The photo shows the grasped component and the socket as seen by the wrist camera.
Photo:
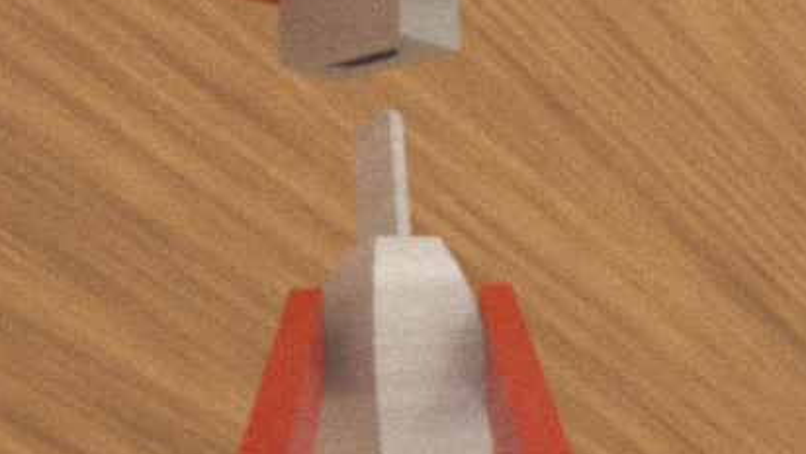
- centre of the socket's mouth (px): (367, 59)
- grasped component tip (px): (379, 121)
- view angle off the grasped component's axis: 75 degrees
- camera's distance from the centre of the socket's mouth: 16.2 cm
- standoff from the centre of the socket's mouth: 8.2 mm
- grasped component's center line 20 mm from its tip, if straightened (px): (383, 284)
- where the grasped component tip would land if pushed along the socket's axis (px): (378, 56)
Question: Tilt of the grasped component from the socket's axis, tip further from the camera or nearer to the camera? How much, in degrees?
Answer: 2 degrees further
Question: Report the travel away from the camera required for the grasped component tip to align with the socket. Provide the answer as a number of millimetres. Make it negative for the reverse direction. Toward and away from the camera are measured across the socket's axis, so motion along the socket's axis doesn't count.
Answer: 1.2
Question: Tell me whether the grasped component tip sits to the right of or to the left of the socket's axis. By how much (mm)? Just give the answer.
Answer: 1.4 mm right
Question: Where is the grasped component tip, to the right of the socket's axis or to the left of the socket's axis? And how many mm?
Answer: 1.4 mm right
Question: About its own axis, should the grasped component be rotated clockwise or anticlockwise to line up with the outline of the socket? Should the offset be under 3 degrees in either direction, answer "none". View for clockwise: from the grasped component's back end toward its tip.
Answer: clockwise
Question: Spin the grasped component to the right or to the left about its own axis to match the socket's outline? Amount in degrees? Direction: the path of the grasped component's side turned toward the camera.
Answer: 23 degrees right
